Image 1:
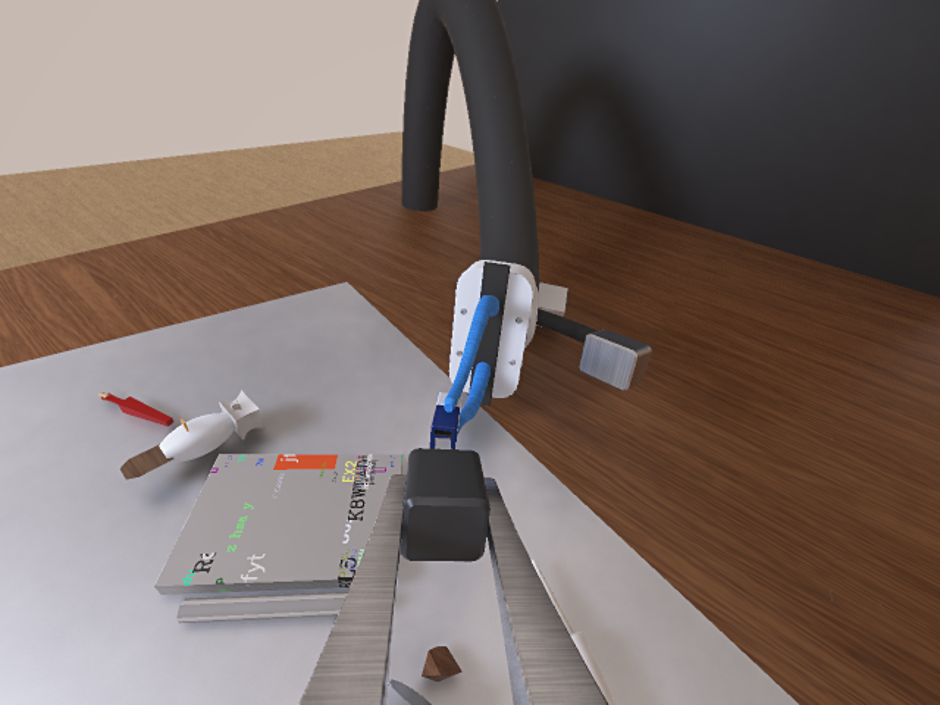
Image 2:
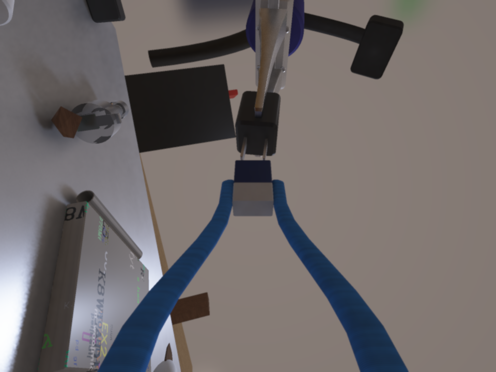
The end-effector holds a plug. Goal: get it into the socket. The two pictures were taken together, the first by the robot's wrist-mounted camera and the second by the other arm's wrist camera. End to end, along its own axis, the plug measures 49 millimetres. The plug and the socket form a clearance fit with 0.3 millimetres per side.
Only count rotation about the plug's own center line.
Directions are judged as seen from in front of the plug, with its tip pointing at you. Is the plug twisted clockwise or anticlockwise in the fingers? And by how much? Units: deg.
0°
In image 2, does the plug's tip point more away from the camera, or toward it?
Toward
